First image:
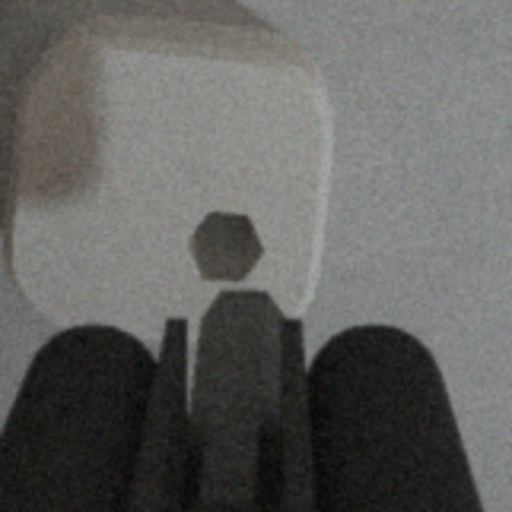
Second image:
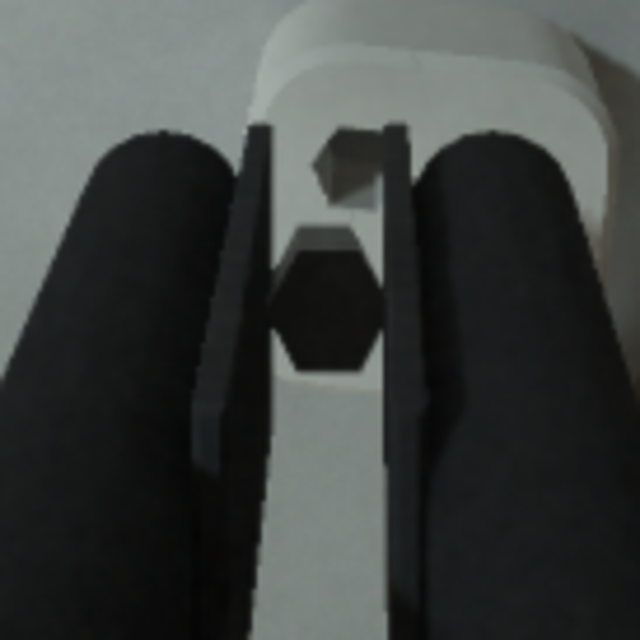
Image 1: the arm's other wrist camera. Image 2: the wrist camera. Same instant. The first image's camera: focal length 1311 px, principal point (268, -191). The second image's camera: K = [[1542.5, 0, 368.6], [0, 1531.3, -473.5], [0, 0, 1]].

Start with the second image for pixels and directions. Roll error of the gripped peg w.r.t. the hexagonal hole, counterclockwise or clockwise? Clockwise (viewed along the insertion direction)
counterclockwise
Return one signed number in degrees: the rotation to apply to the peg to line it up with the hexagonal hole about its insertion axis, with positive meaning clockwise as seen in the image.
6
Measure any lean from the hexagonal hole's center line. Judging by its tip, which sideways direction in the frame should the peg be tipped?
Right
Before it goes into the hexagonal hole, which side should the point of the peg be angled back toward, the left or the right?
It should be angled back toward the right.
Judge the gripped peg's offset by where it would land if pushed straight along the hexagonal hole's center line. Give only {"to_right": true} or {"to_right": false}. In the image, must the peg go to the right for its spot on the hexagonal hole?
{"to_right": true}
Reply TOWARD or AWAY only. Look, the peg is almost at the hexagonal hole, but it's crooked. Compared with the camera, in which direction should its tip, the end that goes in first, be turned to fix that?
TOWARD
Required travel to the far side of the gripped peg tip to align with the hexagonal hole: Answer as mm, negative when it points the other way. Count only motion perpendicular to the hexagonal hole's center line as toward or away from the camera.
0.1
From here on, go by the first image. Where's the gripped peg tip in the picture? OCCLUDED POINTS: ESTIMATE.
(244, 320)
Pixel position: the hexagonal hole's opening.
(224, 247)
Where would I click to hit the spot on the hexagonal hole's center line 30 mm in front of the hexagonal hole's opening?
(214, 351)
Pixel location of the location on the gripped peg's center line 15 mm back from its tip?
(235, 438)
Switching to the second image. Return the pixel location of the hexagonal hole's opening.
(358, 169)
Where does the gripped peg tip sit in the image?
(324, 274)
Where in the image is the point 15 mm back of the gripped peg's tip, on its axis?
(326, 294)
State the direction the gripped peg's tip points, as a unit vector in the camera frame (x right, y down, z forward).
[-0.04, 0.35, 0.93]
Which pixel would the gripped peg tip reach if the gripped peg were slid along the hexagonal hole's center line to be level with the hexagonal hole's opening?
(330, 167)
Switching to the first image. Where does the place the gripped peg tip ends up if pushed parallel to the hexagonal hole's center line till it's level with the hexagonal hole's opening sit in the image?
(248, 249)
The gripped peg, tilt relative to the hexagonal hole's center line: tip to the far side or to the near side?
near side
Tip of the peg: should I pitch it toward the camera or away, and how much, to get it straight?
Away, 21°
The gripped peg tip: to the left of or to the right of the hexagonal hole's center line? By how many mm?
right, 2.8 mm
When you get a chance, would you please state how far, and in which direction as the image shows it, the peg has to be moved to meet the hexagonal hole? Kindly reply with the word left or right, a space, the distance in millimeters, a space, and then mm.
left 2.8 mm
